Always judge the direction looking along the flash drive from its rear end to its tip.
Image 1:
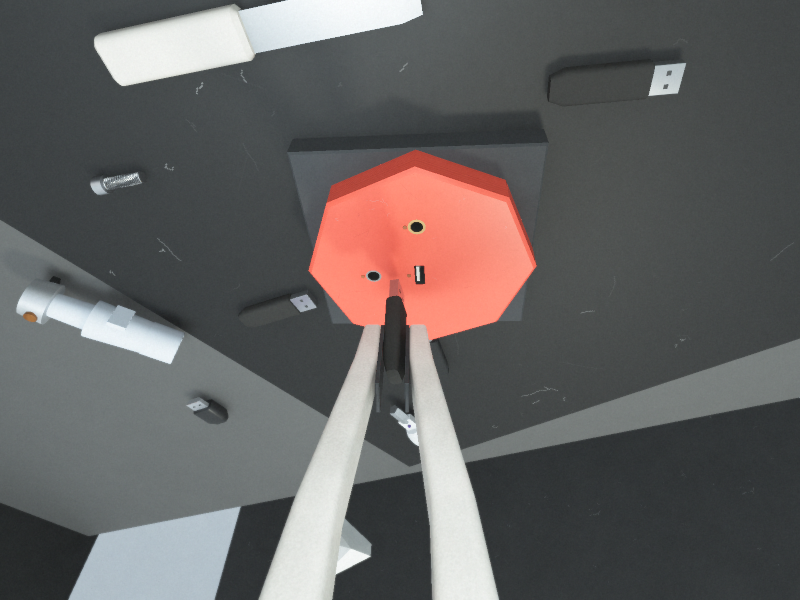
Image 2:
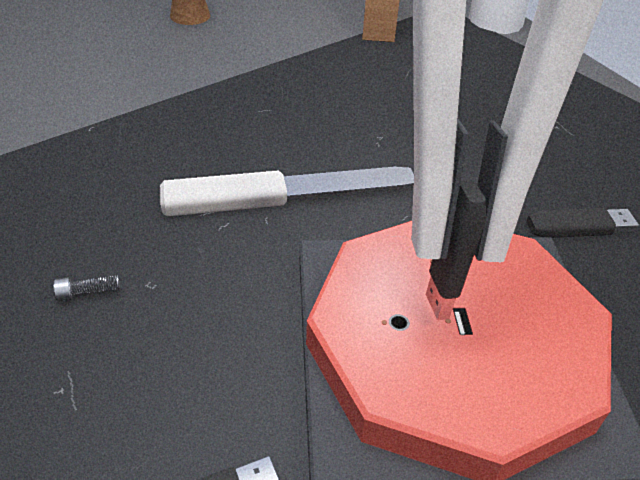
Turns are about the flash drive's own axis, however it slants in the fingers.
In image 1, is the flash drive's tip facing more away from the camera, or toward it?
away
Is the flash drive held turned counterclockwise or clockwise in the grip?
counterclockwise
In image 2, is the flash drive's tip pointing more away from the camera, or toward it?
away
